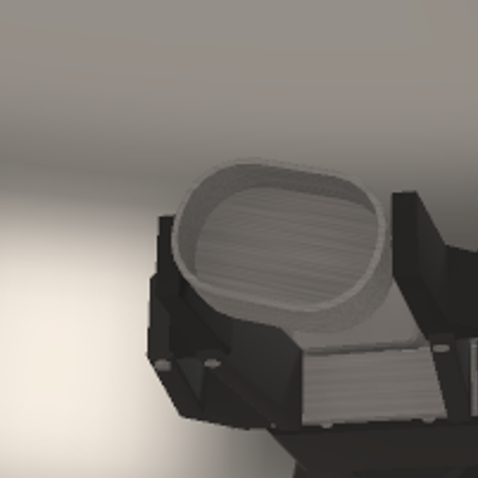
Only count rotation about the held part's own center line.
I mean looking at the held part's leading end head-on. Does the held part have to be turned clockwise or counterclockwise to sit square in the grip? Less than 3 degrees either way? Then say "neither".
counterclockwise
